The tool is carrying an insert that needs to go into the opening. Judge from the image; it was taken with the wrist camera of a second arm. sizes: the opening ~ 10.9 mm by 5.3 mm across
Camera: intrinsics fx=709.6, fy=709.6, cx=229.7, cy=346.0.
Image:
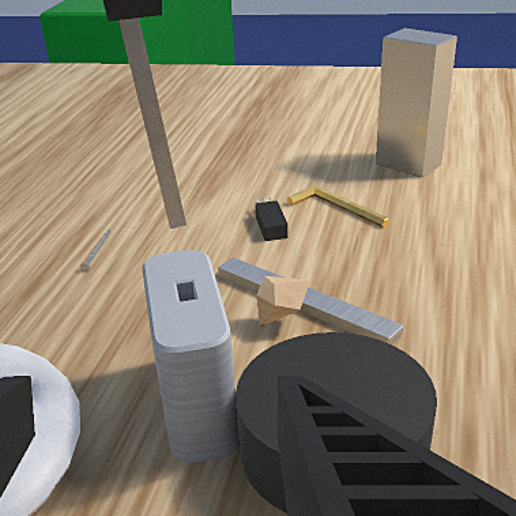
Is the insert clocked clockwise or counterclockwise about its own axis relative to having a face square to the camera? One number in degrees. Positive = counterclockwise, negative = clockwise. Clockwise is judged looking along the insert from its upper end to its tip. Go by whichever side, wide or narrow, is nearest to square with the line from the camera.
-0.1
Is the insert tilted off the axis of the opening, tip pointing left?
no
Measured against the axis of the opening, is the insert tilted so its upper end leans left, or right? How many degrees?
left, 5.6°
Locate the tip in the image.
[176, 220]
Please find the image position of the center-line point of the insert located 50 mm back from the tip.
[135, 48]
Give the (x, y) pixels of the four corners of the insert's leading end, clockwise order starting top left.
[168, 214], [181, 211], [185, 226], [172, 229]
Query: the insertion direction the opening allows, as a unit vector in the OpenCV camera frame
[0.07, 0.79, 0.61]
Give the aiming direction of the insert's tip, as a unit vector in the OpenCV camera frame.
[0.16, 0.77, 0.61]
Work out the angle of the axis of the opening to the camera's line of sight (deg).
57.0°
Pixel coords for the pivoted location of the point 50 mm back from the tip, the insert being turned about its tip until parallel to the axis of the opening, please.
[154, 45]
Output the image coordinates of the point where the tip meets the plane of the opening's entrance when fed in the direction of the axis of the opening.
[185, 290]
